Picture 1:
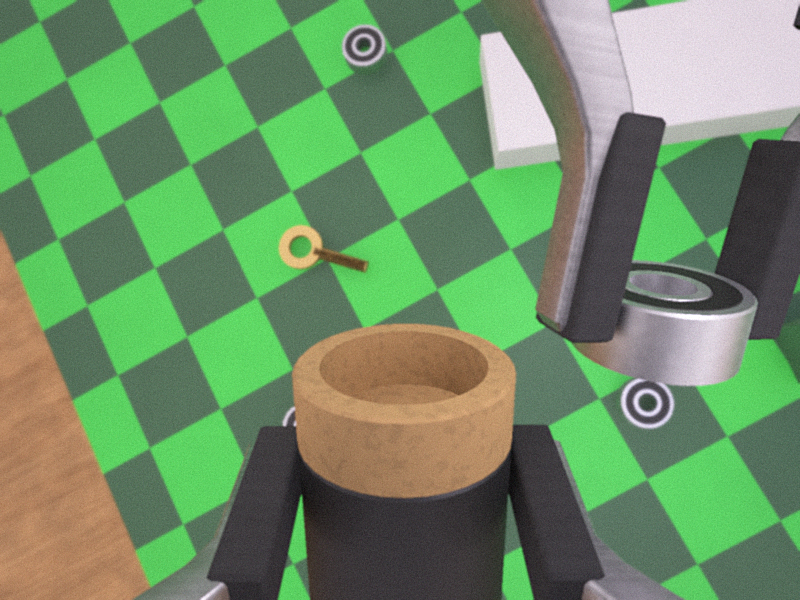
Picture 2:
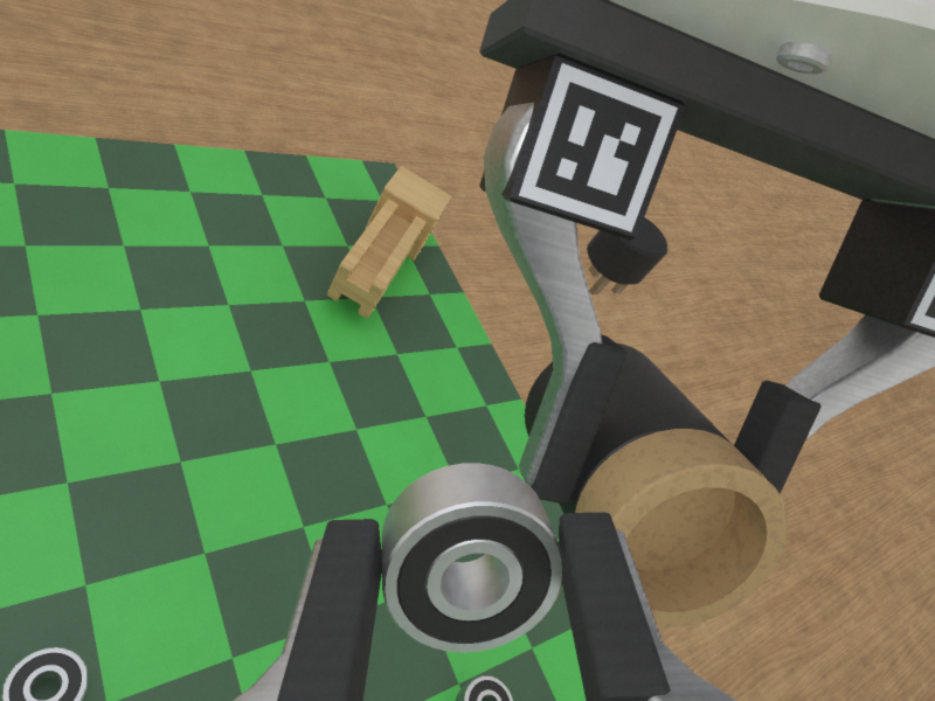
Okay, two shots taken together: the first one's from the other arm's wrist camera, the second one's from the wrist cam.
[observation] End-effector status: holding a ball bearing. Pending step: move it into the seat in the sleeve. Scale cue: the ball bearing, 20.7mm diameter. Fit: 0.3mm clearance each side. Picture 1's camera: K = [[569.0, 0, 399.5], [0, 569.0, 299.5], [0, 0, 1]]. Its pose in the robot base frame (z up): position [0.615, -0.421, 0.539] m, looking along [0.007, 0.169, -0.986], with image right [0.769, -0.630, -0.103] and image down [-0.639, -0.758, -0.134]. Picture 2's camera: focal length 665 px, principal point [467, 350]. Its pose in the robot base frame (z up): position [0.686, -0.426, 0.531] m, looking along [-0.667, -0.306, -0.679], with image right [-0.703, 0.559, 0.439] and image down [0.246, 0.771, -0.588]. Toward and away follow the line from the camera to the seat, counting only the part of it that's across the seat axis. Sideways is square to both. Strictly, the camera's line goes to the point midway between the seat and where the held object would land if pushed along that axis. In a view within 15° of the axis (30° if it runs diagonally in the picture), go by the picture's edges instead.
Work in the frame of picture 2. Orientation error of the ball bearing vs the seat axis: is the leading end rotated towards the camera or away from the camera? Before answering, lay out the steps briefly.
If it were straight, the ball bearing would be seen about 40° from end-on
It's seen about 37° from end-on
Its rear end leans 40 - 37 = 3° towards the camera, so its leading end points away from the camera
=> Away
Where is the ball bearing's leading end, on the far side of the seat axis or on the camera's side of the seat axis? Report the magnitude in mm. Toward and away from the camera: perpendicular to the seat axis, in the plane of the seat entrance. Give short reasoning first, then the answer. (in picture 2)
Picture 2: leading end at [465, 536], seat at [693, 552]
Picture 1: leading end at [650, 345], seat at [403, 362]
Let g be the gap along the axis, d the offset away from picture 2's camera, and s the offset to the right in picture 2
s ≈ -26.0 mm
In picture 2 it looks -15.3 mm out along the axis: 0.75 g + 0.66 d + 0.12 s = -15.3
In picture 1 it looks 32.3 mm across the axis (right is positive): -0.68 d - 0.74 s = 32.3
Solving: g = 0.7 mm, d = -19.2 mm
=> 19.2 mm to the camera's side
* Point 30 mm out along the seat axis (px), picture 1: [401, 112]
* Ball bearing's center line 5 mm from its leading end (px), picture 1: [657, 310]
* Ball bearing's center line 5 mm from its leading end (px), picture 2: [470, 562]
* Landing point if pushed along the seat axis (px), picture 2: [464, 532]
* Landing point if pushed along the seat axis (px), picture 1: [649, 350]
